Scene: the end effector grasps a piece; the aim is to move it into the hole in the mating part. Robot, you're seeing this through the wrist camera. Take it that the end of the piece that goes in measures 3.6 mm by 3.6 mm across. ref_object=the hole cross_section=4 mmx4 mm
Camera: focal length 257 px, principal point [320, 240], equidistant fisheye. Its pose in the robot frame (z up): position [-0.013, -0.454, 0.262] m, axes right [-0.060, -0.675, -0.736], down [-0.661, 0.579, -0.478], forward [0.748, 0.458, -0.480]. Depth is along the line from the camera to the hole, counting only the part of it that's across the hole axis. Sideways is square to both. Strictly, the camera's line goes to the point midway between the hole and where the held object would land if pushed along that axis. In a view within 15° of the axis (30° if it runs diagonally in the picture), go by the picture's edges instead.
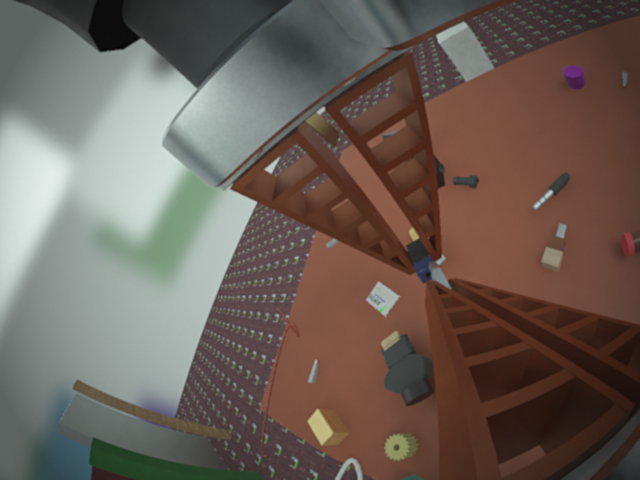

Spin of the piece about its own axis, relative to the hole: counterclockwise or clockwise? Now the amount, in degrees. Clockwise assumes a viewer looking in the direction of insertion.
Hard to tell from this view: probably between 70° clockwise and 13° clockwise. A closer look or another angle would help.
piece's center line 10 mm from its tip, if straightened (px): [438, 278]

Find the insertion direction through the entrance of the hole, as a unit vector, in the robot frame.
[1.00, 0.00, -0.07]

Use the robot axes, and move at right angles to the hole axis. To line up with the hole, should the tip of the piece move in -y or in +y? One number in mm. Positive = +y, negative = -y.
5

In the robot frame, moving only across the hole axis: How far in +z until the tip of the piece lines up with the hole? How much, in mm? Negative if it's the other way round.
-6
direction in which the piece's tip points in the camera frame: [-0.01, -0.63, 0.78]

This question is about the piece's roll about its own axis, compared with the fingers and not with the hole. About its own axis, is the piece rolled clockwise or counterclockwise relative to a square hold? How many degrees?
Can't tell exactly from this view: somewhere between 19° clockwise and 38° counterclockwise. A closer look or another angle would help.

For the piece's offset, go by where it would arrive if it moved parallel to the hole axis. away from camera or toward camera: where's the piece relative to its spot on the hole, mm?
toward camera, 7 mm
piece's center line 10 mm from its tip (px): [438, 278]

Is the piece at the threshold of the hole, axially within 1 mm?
yes
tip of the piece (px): [432, 264]
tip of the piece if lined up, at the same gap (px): [428, 274]

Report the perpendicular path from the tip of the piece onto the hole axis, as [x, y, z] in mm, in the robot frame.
[-0.4, 5.5, -5.8]
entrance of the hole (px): [428, 274]
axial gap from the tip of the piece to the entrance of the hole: 0 mm
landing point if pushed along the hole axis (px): [432, 264]

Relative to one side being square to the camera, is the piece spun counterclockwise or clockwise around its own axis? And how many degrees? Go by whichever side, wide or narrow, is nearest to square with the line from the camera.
Hard to tell from this view: probably between 39° clockwise and 18° counterclockwise. I'd look again from closer, or from another side.

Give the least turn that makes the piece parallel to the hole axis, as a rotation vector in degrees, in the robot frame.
[0, 0, 0]
